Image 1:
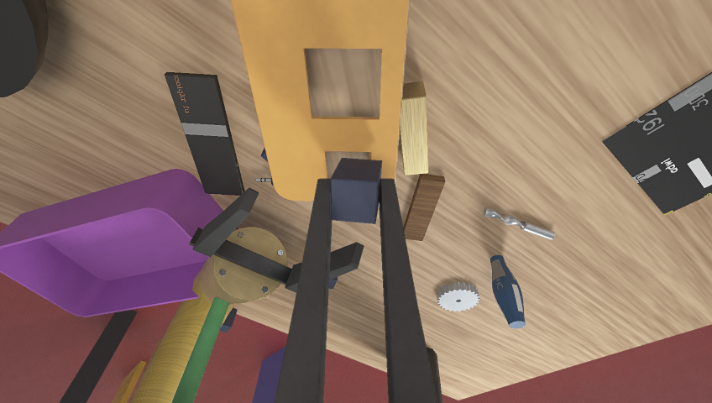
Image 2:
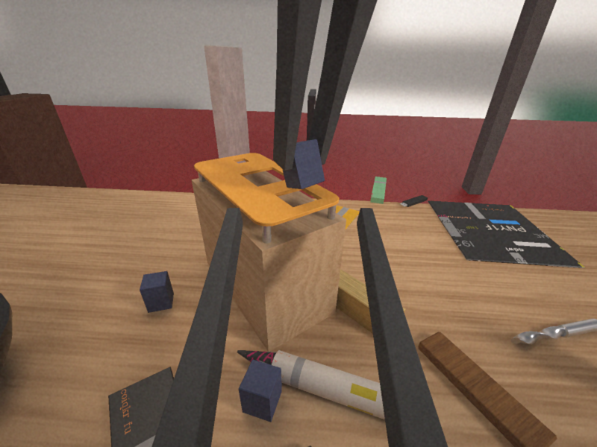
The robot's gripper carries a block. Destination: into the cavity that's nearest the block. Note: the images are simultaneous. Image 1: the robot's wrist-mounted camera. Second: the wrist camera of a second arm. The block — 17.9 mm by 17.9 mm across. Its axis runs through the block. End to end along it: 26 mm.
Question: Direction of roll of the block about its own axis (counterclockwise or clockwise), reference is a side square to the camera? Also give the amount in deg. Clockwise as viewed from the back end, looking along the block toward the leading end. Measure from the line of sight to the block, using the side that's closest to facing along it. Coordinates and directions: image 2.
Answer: Counterclockwise, 32°
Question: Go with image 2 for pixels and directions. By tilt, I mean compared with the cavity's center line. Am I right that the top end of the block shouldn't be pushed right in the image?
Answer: No
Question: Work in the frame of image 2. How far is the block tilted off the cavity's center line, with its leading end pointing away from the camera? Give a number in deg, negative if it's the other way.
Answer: -12
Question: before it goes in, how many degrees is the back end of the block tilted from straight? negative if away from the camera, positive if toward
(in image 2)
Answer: -12°
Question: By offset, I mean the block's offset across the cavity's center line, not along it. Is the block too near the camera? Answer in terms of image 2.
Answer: No
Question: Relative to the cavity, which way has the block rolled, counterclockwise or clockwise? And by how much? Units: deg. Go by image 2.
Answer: Clockwise, 1°
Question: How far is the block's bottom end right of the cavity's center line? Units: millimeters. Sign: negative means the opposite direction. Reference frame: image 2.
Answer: 5
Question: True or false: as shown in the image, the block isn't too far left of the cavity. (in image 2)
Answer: True
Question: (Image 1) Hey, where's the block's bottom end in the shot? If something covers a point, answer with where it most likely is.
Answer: [361, 177]
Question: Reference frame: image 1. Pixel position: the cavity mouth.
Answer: [347, 171]
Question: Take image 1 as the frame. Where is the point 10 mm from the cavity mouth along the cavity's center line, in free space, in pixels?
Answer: [346, 184]
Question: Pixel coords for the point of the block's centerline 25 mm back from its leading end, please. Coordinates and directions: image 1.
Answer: [353, 201]
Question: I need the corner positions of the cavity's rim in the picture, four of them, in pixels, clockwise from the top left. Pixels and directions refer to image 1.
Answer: [324, 152], [369, 153], [369, 187], [327, 187]
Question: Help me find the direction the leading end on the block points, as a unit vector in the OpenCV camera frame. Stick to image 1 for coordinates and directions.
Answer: [0.13, -0.42, 0.90]
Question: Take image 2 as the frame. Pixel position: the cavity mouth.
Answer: [297, 196]
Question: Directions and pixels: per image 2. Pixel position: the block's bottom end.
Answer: [305, 184]
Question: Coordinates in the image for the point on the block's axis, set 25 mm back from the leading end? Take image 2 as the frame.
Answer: [296, 144]
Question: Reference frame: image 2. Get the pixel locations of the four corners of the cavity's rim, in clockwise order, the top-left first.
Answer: [275, 194], [301, 187], [320, 198], [293, 206]
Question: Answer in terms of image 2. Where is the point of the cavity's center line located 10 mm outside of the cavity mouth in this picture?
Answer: [297, 181]
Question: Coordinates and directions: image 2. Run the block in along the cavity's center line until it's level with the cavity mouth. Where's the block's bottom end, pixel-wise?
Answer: [305, 193]
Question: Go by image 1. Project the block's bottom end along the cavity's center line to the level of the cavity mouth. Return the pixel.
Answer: [361, 169]
